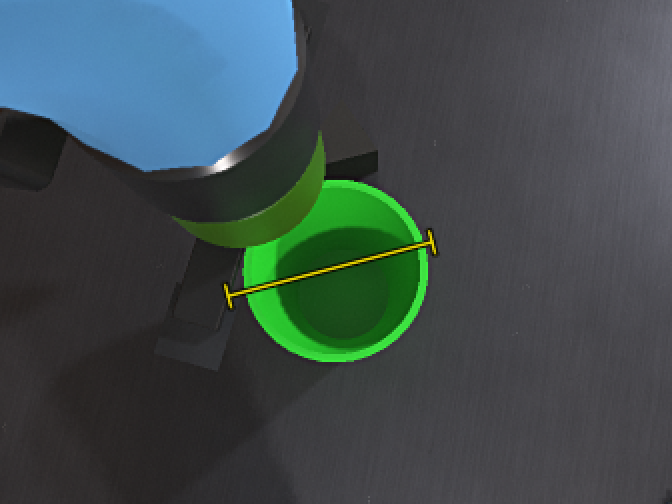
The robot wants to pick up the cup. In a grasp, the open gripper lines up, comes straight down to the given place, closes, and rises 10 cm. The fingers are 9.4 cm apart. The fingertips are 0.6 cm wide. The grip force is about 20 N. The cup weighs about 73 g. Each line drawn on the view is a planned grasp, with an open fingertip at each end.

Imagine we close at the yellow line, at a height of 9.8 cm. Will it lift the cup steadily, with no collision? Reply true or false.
false
